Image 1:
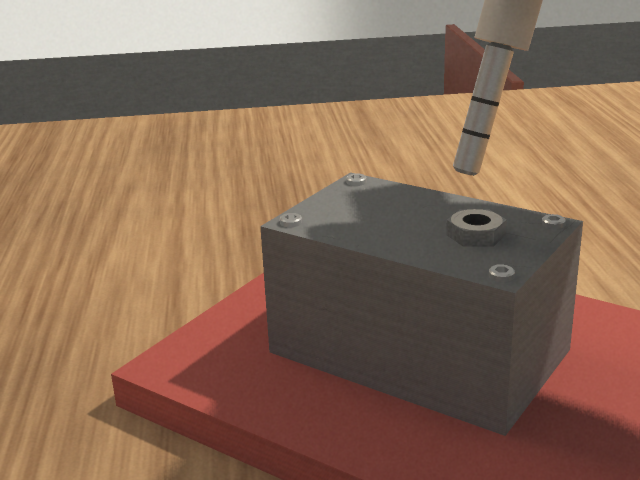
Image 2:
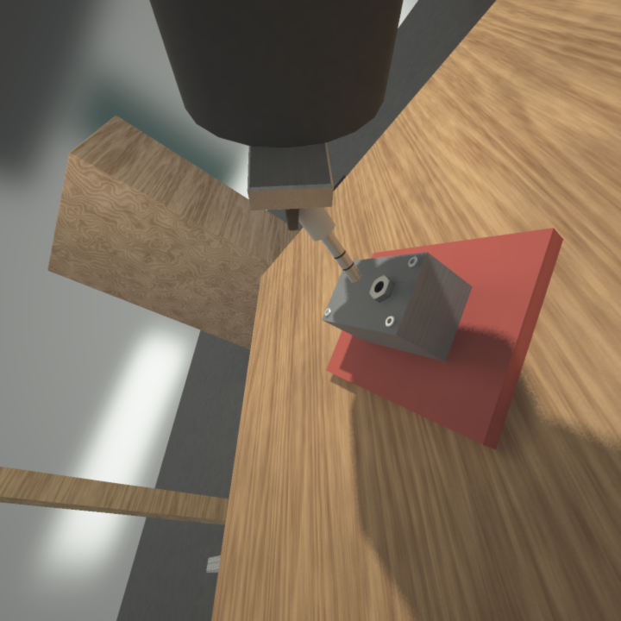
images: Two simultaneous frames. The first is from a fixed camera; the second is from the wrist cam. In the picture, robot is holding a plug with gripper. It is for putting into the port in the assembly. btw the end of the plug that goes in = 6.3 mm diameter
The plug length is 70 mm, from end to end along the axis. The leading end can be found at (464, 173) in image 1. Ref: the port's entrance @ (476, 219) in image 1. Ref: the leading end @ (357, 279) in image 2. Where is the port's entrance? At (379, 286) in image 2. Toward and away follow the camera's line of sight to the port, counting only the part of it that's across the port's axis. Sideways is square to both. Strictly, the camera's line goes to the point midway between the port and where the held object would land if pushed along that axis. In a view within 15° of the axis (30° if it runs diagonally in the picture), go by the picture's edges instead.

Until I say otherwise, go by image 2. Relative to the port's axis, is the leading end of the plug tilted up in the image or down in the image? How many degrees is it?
20° down
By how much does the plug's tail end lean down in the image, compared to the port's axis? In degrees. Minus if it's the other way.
-20
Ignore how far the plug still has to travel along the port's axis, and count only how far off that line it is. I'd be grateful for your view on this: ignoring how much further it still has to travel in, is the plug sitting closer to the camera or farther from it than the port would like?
farther
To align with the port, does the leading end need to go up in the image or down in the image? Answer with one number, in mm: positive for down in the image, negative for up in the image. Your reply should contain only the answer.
-2.5
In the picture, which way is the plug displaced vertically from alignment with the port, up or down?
Down
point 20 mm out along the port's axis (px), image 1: (480, 139)
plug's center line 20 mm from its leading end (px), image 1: (488, 88)
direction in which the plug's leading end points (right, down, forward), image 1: [-0.23, 0.95, 0.22]
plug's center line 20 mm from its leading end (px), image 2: (335, 248)
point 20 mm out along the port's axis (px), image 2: (349, 268)
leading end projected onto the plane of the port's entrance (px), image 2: (374, 289)
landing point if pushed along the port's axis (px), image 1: (463, 219)
